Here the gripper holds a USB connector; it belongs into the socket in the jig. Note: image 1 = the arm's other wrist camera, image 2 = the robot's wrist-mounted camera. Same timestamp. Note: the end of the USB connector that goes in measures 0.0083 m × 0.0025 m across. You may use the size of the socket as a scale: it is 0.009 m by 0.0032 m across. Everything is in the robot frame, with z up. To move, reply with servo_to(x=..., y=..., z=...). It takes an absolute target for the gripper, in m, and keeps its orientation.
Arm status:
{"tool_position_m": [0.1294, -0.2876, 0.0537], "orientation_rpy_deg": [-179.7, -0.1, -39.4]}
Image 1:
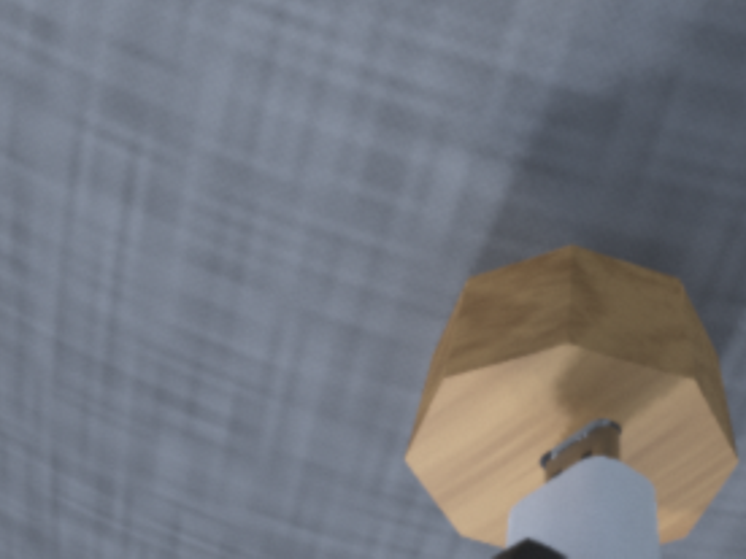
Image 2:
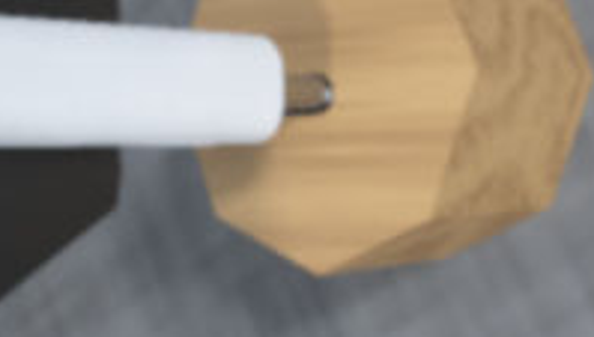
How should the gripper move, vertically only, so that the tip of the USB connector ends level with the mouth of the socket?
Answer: servo_to(x=0.1294, y=-0.2876, z=0.0535)
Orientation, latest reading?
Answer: [-179.7, -0.1, -39.4]
